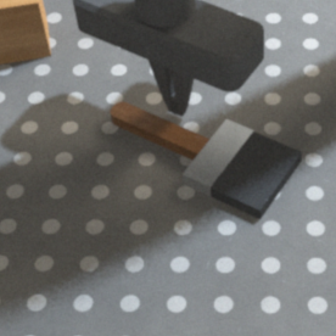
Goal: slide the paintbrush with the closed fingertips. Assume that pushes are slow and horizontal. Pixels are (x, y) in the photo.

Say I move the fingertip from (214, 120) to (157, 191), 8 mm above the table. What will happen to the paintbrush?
It slides, and turns counterclockwise by about 45° (seen from above).
